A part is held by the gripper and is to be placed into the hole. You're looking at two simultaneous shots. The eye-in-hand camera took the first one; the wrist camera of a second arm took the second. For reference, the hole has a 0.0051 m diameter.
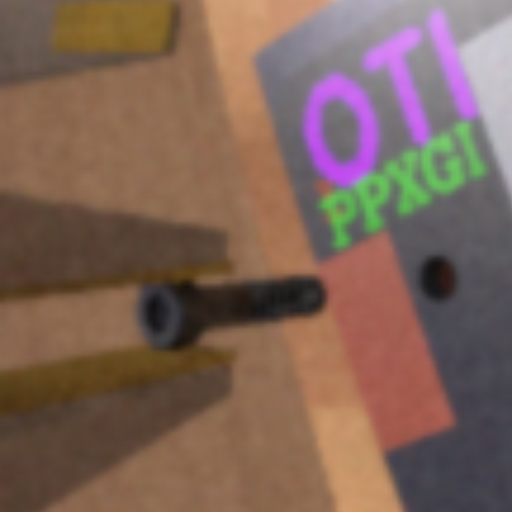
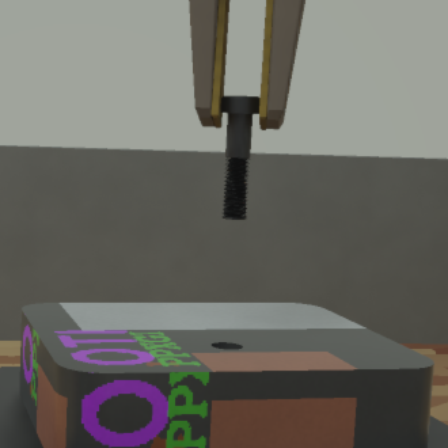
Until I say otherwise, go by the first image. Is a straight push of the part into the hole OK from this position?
Yes. It's lined up and straight, so guide it straight in.

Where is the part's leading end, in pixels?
[312, 294]

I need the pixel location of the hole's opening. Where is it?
[437, 278]

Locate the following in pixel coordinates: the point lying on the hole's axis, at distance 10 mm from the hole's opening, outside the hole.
[380, 285]

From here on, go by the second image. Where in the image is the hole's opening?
[227, 345]

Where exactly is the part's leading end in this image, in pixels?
[234, 218]

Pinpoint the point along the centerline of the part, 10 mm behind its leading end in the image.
[237, 155]

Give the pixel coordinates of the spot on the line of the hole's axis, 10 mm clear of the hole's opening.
[230, 284]

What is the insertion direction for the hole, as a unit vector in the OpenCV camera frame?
[-0.03, 0.99, 0.12]

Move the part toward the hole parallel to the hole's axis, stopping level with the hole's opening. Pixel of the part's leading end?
[227, 345]

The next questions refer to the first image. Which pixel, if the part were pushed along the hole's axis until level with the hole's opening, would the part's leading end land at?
[439, 279]
